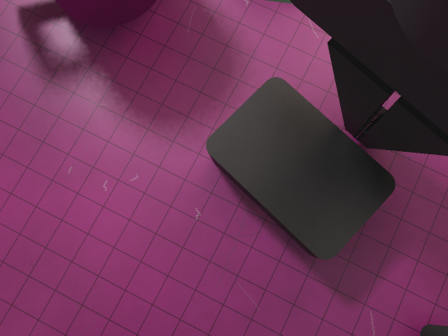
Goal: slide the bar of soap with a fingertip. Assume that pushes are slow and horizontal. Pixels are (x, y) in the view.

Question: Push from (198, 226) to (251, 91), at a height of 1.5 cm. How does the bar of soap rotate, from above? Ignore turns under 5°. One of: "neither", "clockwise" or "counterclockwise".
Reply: clockwise

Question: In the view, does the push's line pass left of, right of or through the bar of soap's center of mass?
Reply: Left of it

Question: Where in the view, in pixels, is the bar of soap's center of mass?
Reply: (296, 169)

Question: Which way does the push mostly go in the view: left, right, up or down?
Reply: up
